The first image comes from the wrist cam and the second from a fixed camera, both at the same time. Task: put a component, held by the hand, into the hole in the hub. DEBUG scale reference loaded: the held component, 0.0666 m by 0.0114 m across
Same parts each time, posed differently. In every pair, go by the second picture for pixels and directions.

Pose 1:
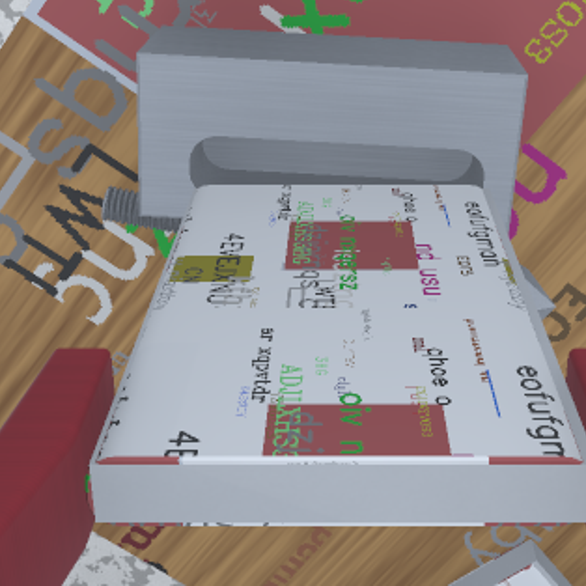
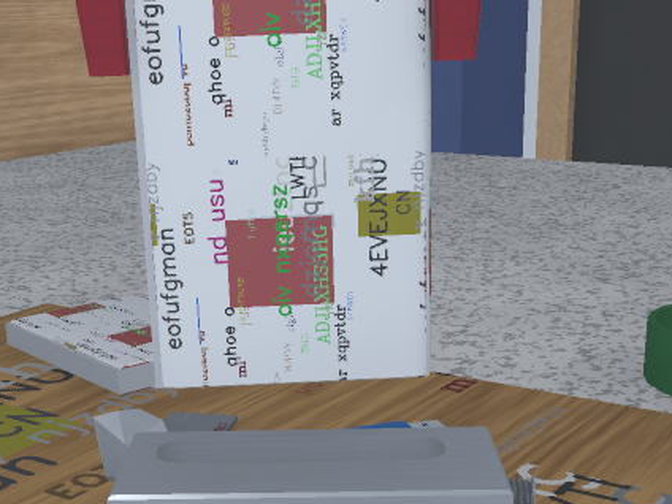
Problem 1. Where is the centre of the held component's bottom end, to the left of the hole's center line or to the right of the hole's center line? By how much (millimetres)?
left, 1.0 mm
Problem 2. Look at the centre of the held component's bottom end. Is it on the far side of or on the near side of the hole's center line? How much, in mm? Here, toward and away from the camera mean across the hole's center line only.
far side, 0.7 mm
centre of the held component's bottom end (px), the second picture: (294, 376)
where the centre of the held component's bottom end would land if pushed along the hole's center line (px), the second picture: (296, 448)

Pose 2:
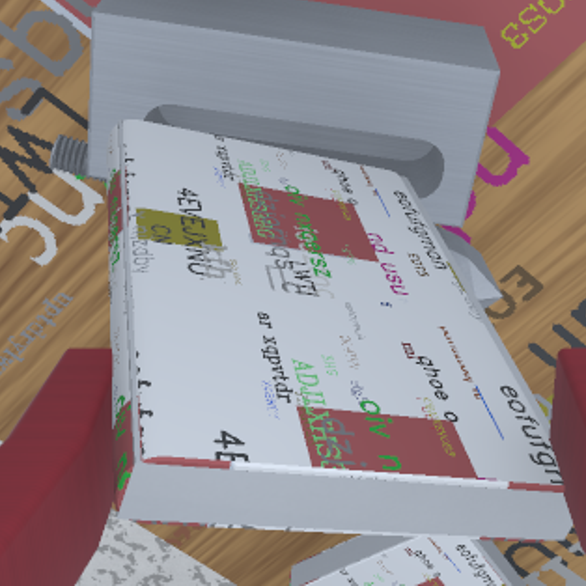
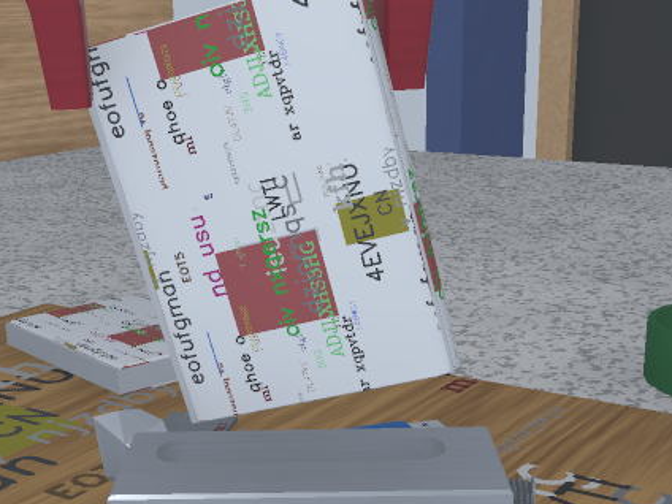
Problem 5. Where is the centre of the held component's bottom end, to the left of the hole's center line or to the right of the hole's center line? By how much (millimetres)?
right, 6.3 mm
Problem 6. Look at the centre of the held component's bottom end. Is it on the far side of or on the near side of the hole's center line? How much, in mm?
near side, 3.8 mm
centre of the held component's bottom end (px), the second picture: (324, 391)
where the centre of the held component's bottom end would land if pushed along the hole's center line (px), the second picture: (325, 454)
